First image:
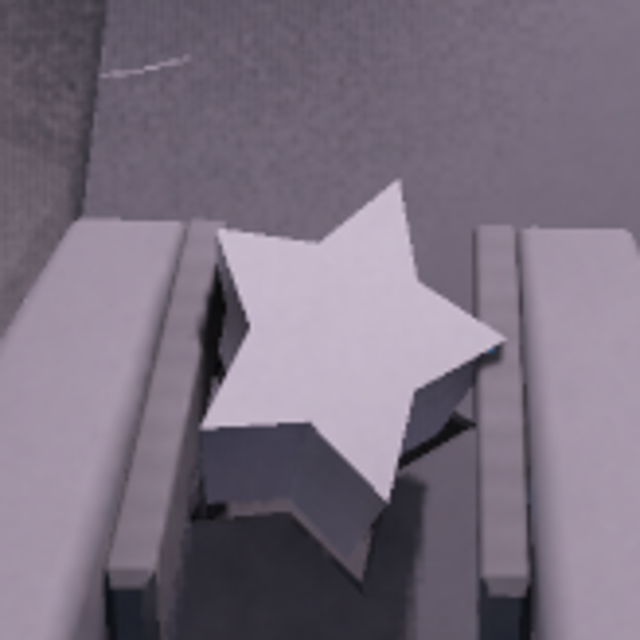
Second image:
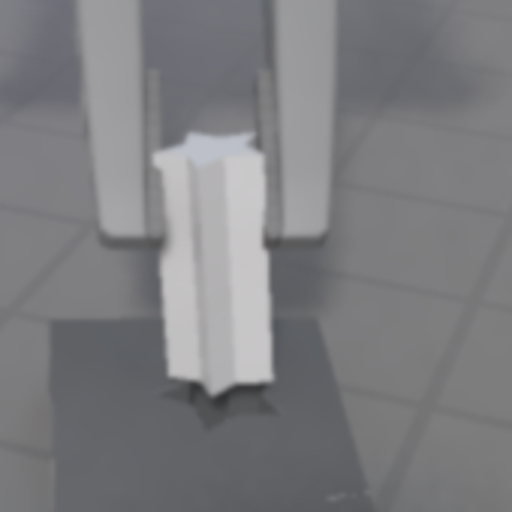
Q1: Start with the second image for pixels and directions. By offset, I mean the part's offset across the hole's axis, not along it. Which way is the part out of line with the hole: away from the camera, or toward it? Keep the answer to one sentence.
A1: It is out of line away from the camera.
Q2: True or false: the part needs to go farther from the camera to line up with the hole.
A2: False
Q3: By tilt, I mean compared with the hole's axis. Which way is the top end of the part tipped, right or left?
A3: It's tipped left.
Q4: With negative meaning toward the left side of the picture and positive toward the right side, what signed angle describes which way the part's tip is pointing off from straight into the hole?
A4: +7°
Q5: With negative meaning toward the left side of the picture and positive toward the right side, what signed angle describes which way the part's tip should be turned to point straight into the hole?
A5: -7°
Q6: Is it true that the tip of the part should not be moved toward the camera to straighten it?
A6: Yes
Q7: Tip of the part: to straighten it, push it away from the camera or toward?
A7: Away
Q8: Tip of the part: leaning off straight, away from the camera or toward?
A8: Toward
